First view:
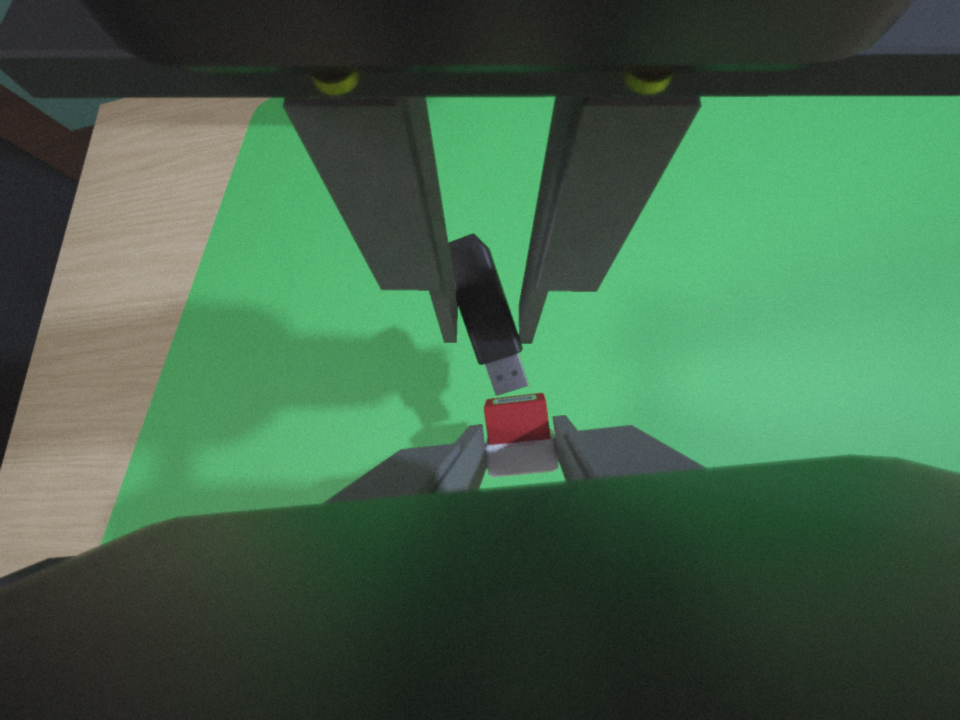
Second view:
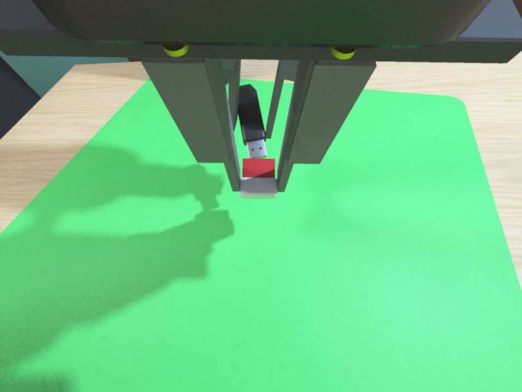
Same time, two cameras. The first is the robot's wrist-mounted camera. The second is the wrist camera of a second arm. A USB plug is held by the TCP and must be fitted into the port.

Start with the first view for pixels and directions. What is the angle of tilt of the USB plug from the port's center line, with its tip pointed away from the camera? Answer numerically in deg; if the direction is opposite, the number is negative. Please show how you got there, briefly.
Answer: If it were straight, the USB plug would be seen about 79° from end-on
It's seen about 79° from end-on
Its back end leans 79 - 79 = 0°
Answer: 0

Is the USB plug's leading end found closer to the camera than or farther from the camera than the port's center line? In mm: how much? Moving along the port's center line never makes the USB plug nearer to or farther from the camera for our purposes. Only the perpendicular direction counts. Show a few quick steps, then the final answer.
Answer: The first view: tip at [512, 389], port at [514, 399]
The second view: tip at [258, 158], port at [258, 161]
Let g be the gap along the axis, d the offset away from the first view's camera, and s the offset to the right in the first view
s ≈ -0.3 mm
In the first view it looks 3.4 mm out along the axis: 0.98 g + 0.21 d = 3.4
In the second view it looks 2.2 mm out along the axis: 0.94 g - 0.33 d - 0.01 s = 2.2
Solving: g = 3.0 mm, d = 2.0 mm
Answer: 2.0 mm farther

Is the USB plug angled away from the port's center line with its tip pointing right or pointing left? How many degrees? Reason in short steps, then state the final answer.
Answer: Tip at [512, 389]
50 mm back along its center line: [464, 250]
If it were straight, that would be at [493, 243]
The difference has a component of 29.3 px left
At about 3.0 px/mm, that's 29.3 / 3.0 = 9.8 mm
Its back end leans asin(9.8 / 50) = 11° that way, so its tip points right
Answer: 11° right
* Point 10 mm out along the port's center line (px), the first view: [510, 370]
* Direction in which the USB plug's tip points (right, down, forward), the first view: [0.33, 0.94, 0.11]
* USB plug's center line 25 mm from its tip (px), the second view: [251, 124]
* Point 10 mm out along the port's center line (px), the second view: [258, 147]
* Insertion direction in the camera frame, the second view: [-0.01, 0.98, -0.19]
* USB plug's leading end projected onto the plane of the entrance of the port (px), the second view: [258, 162]
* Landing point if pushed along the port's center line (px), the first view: [513, 398]
